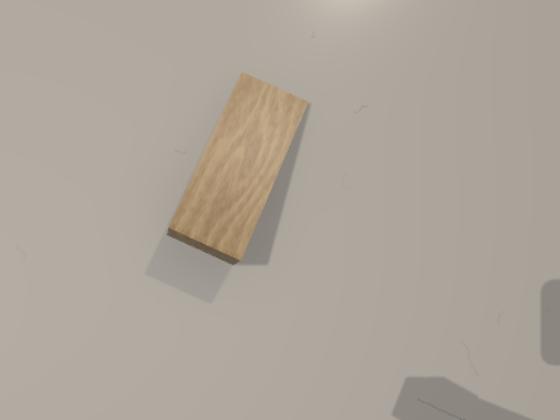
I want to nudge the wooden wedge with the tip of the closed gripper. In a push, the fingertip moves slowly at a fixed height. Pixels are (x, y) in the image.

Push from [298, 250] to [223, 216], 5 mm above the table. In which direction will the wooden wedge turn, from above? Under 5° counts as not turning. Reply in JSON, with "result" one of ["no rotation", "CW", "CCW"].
{"result": "CW"}
